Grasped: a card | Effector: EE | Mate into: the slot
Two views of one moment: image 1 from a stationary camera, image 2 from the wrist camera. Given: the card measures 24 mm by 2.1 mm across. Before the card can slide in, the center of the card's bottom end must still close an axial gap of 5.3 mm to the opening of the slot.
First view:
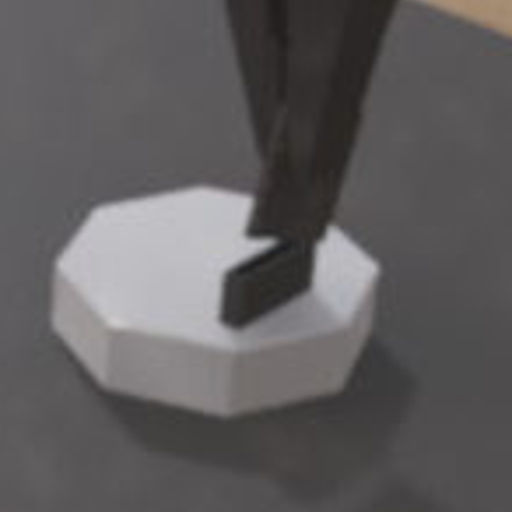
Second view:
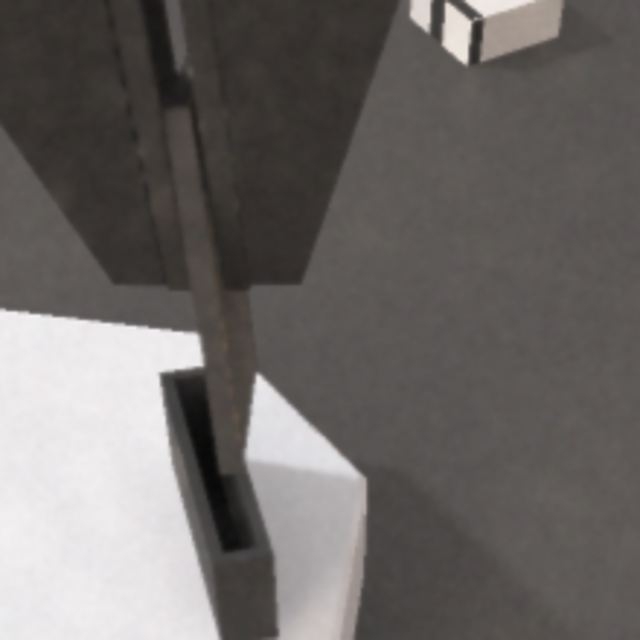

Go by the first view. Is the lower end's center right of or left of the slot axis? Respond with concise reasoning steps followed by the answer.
Lower end at (284, 239), slot at (271, 254)
Gap along the axis ≈ 5.3 mm
Pushed straight in, it lands at (281, 259)
Its miss has a component of 10.9 px right
Scale that way ≈ 4.33 px/mm
Offset = 10.9 / 4.33 = 2.5 mm
Final answer: Right

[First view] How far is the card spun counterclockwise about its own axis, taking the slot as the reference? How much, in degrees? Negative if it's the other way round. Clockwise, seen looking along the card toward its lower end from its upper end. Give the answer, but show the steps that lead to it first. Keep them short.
Across its lower end, its midline runs from (245, 238) to (322, 241)
Matched to the slot, that would run from (254, 242) to (312, 236)
So it's rolled about 15° clockwise
Final answer: -15

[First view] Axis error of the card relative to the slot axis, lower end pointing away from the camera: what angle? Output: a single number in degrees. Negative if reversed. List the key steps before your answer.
If it were straight, the card would be seen about 61° from end-on
It's seen about 76° from end-on
Its upper end leans 76 - 61 = 15° farther from the camera, so its lower end points closer to the camera
Final answer: -15

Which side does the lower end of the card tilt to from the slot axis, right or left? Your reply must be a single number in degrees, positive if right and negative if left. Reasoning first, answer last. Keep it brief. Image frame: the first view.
Lower end at (284, 239)
10 mm back along its center line: (296, 198)
If it were straight, that would be at (288, 201)
The difference has a component of 7.5 px right
At about 4.4 px/mm, that's 7.5 / 4.4 = 1.7 mm
Its upper end leans asin(1.7 / 10) = 10° that way, so its lower end points left
Final answer: -10

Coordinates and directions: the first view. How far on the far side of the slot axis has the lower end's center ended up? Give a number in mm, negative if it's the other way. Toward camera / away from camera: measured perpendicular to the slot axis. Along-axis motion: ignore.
-1.9

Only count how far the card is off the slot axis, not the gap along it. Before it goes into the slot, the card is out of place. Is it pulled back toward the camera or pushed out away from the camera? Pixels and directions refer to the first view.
Pulled back
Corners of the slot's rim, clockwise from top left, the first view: (230, 271), (298, 233), (311, 238), (243, 276)
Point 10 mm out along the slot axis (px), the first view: (275, 217)
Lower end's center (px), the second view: (240, 417)
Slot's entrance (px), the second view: (213, 459)
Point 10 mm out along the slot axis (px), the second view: (206, 385)
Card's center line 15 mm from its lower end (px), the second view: (219, 268)
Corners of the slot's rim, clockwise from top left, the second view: (173, 378), (205, 374), (258, 547), (222, 554)
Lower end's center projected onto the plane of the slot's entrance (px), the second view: (243, 455)

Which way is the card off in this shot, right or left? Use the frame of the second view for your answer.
It's off to the right.

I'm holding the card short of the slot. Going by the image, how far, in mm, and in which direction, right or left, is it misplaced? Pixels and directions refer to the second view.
3.1 mm, right
